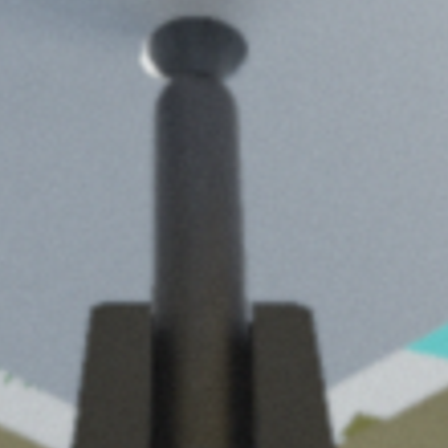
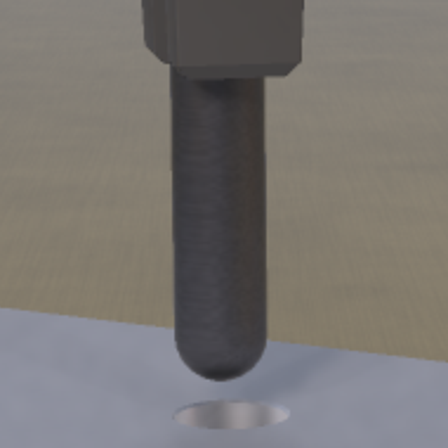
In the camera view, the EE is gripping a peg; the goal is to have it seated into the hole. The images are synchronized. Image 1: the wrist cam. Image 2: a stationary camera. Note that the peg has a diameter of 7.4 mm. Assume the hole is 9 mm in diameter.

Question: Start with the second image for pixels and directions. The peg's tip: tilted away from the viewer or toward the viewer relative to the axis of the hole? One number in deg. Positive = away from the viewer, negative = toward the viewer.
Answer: +0.1
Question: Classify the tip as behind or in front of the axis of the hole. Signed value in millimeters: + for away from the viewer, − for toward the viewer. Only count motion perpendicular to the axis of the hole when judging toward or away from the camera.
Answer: -0.1
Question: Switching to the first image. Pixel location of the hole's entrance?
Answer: x=195, y=52
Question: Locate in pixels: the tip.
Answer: x=195, y=82
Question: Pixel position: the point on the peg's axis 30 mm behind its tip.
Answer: x=201, y=395
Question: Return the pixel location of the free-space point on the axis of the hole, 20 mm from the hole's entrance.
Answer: x=198, y=242
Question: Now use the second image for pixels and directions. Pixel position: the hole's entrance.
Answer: x=231, y=413
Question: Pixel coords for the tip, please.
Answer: x=221, y=379
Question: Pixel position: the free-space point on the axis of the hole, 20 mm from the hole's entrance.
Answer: x=227, y=165
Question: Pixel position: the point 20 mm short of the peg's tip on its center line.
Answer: x=218, y=129
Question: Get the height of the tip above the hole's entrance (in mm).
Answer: 2.9 mm
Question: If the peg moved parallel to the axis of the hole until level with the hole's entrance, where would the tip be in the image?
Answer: x=222, y=414
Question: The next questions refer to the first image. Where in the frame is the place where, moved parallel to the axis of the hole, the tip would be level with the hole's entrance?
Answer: x=195, y=58
